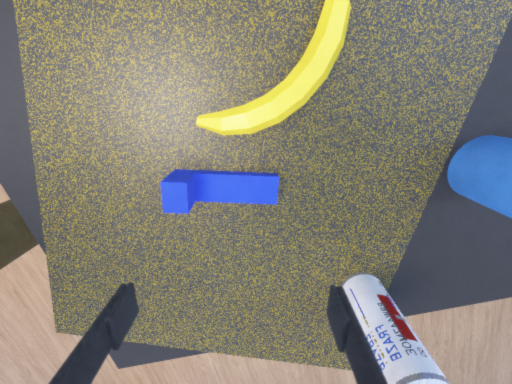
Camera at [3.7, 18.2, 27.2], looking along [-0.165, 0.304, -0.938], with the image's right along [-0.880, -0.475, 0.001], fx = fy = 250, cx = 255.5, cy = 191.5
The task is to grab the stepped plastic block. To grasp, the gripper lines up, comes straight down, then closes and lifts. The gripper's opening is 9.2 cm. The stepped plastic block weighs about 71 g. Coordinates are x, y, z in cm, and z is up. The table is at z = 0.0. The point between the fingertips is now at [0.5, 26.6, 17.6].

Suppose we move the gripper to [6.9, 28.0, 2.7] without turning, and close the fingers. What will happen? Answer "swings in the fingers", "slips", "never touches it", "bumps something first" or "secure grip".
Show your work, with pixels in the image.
Open fingertips: [137, 174] and [227, 175]
Their height above the table: 2.7 cm
Way in: clear.
The fingers overlap it by 1.9 cm from their tips.
Width at the pads: 2.4 cm
Once gripped, the pads press on it head-on.
Weight: about 71 g
Center of mass: [211, 188], 3.4 cm horizontally from the middle of where it's gripped
The pads can hold that.
Answer: secure grip

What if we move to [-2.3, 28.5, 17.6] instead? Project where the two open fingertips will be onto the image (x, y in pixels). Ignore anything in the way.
[175, 342] and [351, 344]

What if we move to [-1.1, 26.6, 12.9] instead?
[190, 253] and [328, 255]
